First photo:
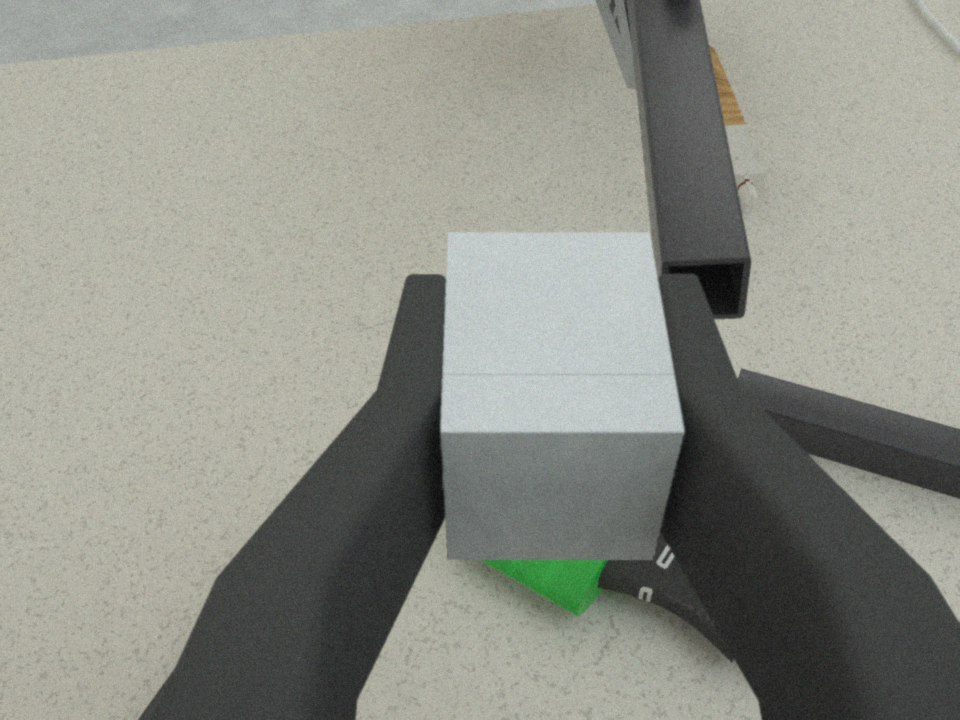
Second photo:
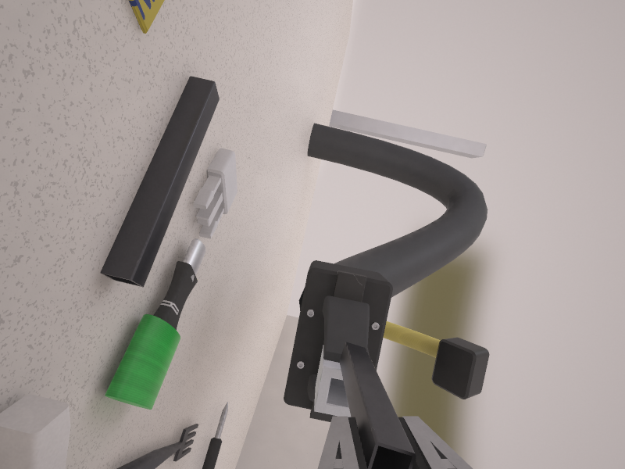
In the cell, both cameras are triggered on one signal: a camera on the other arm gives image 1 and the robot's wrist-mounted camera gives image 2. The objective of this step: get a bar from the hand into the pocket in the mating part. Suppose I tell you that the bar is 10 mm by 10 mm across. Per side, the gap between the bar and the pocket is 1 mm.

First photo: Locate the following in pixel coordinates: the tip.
[704, 290]
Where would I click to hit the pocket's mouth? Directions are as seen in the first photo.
[543, 302]
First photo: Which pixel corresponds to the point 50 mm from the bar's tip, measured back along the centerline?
[669, 52]
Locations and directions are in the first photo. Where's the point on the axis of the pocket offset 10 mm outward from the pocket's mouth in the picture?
[540, 246]
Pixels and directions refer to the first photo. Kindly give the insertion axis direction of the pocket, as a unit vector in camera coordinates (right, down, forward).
[0.00, 0.74, -0.67]
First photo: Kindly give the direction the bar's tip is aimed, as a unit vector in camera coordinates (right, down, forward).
[-0.04, 0.76, -0.65]
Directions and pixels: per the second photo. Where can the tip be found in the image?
[352, 355]
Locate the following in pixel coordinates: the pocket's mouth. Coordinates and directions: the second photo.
[341, 393]
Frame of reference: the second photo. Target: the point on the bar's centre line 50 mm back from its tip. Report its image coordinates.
[370, 409]
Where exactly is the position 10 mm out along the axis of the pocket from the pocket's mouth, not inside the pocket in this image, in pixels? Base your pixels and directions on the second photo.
[342, 404]
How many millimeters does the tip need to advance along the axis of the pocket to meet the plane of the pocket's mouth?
0.5 mm
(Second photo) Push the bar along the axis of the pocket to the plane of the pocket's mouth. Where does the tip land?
[352, 355]
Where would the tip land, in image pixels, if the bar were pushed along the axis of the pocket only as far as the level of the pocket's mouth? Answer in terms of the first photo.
[704, 293]
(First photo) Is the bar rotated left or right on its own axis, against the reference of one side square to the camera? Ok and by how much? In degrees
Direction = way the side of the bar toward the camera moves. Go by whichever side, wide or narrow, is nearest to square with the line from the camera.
Right, 9 deg
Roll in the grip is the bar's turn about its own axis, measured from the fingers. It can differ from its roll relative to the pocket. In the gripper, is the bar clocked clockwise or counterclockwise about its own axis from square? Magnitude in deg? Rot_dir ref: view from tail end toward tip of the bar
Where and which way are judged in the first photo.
Clockwise, 17 deg
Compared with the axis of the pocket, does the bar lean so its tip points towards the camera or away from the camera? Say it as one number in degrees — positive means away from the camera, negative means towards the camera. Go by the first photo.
1
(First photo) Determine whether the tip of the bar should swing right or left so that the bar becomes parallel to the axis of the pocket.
Right
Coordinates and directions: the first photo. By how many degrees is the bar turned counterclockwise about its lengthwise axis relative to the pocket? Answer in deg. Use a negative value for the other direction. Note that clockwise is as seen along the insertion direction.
-6
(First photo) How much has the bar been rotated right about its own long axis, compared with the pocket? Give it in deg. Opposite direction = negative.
-6
